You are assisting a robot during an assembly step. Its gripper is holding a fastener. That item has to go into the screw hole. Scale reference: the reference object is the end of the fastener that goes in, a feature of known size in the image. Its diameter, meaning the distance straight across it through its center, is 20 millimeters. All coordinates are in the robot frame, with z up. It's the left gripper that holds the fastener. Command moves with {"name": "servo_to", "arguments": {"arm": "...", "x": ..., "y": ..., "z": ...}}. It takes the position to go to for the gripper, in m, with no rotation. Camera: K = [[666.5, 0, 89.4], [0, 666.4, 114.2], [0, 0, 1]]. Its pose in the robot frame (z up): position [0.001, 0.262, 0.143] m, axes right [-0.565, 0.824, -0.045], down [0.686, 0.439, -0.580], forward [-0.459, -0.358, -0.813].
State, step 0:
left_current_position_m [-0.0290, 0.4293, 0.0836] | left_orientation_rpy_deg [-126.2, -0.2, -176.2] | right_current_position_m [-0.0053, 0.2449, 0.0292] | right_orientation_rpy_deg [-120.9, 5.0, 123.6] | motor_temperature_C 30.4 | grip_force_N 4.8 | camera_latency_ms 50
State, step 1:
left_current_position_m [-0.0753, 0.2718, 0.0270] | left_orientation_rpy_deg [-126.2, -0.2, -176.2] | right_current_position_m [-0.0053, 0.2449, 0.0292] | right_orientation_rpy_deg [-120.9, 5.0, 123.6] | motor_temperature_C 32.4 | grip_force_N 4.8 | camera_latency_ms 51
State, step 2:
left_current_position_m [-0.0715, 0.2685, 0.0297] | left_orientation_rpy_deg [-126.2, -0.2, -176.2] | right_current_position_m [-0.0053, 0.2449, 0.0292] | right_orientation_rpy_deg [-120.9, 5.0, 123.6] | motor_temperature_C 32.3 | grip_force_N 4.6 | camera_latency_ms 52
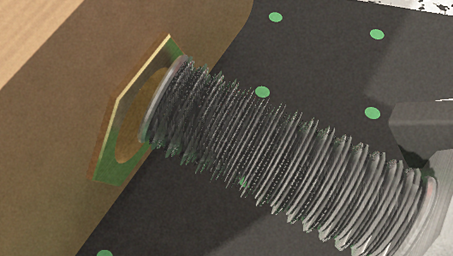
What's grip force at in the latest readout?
4.6 N
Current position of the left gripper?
[-0.0715, 0.2685, 0.0297]
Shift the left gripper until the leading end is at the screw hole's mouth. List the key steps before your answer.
Now at [-0.0715, 0.2685, 0.0297]
Move by [0.0034, -0.0015, -0.0033]
x: -0.0715 + 0.0034 = -0.0681
y: 0.2685 - 0.0015 = 0.2670
z: 0.0297 - 0.0033 = 0.0264
Answer: {"name": "servo_to", "arguments": {"arm": "left", "x": -0.0681, "y": 0.2670, "z": 0.0264}}
